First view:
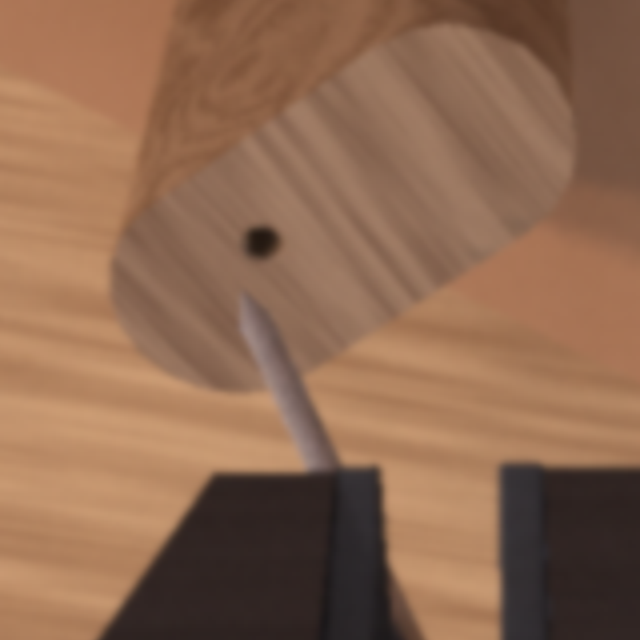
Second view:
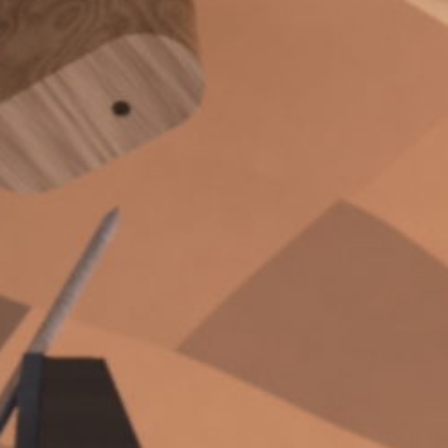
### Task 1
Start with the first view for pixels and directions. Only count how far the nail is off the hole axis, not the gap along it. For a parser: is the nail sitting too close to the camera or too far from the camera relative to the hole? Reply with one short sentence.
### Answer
It is too close to the camera.
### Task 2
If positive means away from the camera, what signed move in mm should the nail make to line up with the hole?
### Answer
+5.1 mm
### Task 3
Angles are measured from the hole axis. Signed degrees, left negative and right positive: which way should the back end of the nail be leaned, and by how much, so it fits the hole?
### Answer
-20.4°
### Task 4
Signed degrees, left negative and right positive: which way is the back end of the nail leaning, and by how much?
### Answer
+20.4°
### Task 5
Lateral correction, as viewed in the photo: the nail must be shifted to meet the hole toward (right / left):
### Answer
Right
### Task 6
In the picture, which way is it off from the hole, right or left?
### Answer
left
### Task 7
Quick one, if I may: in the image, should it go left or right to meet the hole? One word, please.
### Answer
right
